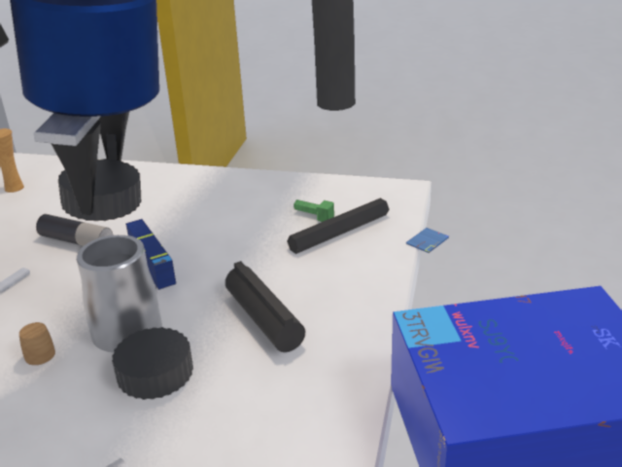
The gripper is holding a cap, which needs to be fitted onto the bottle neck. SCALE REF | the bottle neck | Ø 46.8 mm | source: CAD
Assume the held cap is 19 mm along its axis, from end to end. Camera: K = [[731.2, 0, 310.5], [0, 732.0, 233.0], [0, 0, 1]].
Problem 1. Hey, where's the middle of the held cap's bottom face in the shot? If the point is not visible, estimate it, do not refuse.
(101, 201)
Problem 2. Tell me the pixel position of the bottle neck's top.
(110, 251)
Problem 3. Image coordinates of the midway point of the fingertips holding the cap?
(101, 192)
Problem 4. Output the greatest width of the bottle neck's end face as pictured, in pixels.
66
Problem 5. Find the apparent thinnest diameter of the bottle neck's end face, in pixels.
33
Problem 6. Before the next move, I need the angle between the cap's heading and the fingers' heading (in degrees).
0
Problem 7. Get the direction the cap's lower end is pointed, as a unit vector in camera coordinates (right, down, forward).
[-0.07, 0.85, 0.52]
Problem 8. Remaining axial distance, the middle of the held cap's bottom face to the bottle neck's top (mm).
39.2 mm
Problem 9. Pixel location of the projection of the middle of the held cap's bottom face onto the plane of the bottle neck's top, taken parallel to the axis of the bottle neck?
(112, 250)
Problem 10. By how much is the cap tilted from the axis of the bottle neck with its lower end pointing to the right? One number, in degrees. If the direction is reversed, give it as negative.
-6
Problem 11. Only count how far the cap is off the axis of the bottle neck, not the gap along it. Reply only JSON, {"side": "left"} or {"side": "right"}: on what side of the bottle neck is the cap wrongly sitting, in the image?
{"side": "right"}
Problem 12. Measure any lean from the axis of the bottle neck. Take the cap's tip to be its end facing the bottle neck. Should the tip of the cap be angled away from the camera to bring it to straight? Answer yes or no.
no
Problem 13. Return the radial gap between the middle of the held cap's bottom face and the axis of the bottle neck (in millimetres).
1.9
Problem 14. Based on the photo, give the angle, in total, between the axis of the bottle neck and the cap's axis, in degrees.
6
